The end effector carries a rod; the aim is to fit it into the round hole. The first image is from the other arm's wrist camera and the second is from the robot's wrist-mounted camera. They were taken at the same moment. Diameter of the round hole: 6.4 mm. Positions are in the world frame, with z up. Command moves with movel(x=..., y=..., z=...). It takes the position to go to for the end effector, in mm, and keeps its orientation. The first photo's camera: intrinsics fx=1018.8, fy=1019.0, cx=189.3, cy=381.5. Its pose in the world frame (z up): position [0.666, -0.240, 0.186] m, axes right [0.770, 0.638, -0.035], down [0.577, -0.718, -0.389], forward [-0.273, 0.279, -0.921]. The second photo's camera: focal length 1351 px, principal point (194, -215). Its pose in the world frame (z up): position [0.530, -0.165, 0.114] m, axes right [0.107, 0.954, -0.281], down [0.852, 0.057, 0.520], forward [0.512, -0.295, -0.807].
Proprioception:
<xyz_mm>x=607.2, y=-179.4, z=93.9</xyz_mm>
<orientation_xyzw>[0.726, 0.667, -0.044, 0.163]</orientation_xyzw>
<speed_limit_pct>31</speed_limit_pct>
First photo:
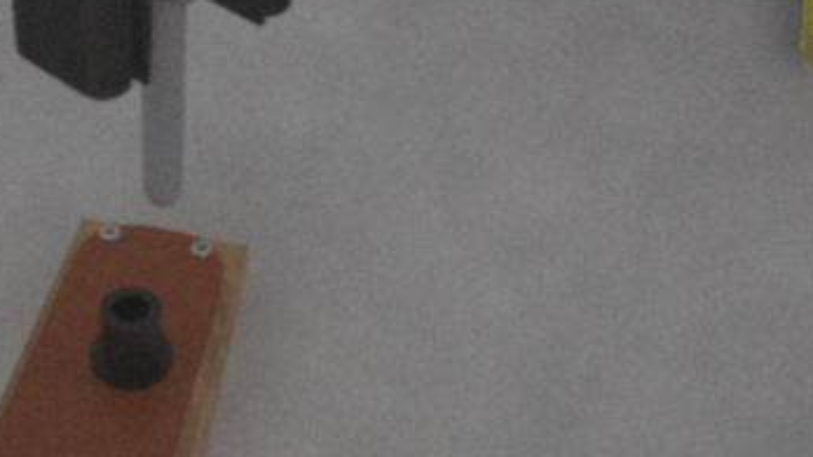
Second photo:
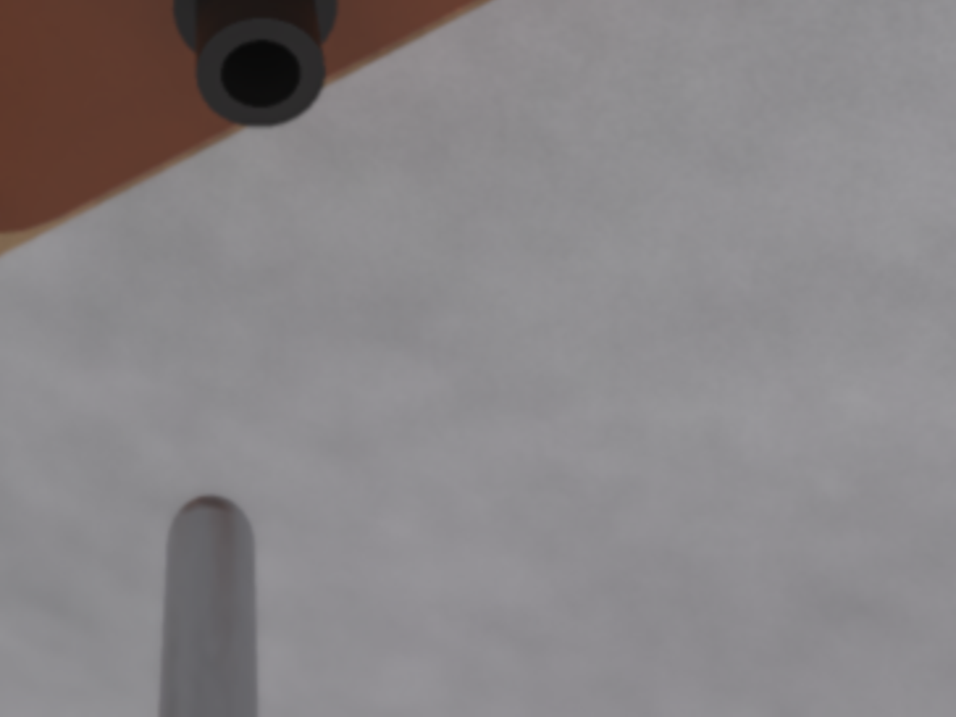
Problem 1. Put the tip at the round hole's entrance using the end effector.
movel(x=601.5, y=-183.7, z=62.1)
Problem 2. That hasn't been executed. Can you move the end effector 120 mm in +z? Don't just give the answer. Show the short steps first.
Now at x=607.2, y=-179.4, z=93.9
Move by x=0.0, y=0.0, z=120.0
x: 607.2 + 0.0 = 607.2
y: -179.4 + 0.0 = -179.4
z: 93.9 + 120.0 = 213.9
Answer: movel(x=607.2, y=-179.4, z=213.9)
